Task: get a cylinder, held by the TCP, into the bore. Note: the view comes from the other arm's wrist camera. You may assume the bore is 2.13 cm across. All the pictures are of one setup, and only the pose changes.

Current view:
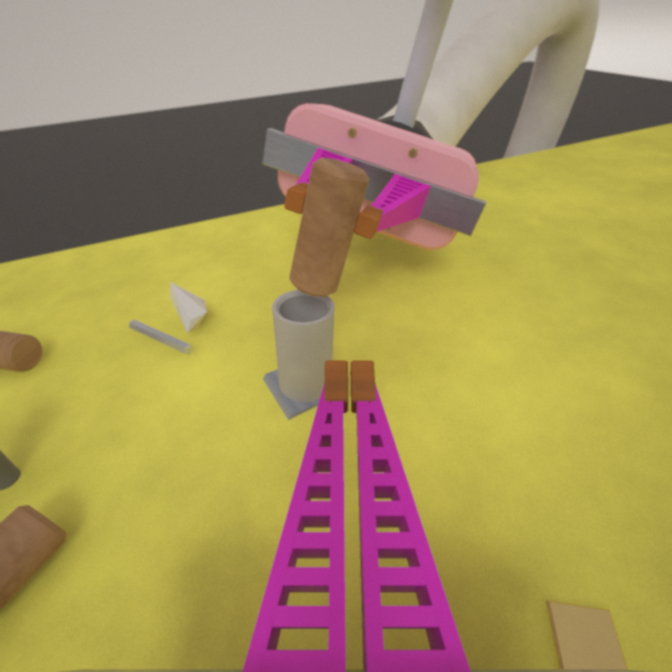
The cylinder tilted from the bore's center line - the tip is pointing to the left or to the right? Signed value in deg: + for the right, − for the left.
-13

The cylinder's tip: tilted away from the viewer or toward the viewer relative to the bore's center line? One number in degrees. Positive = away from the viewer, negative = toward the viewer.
-4

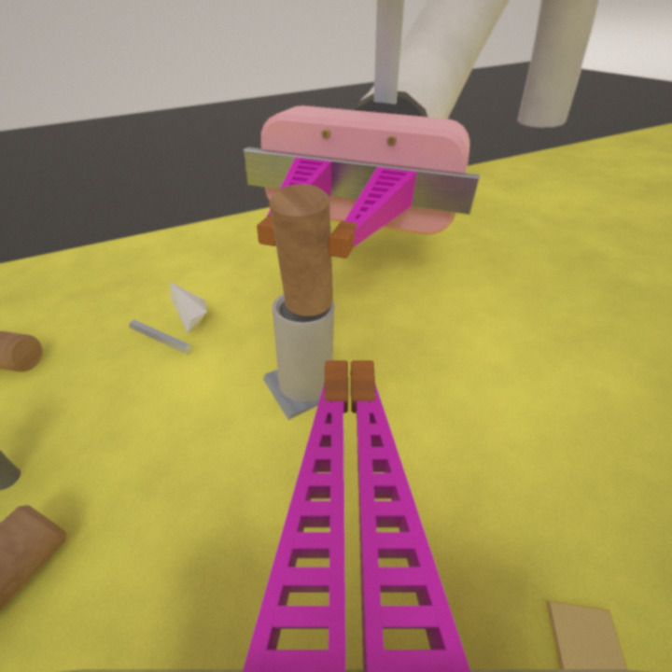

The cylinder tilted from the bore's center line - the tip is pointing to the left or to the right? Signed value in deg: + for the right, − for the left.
+4

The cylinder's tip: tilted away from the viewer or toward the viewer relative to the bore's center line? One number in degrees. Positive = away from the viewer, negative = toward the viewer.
+7
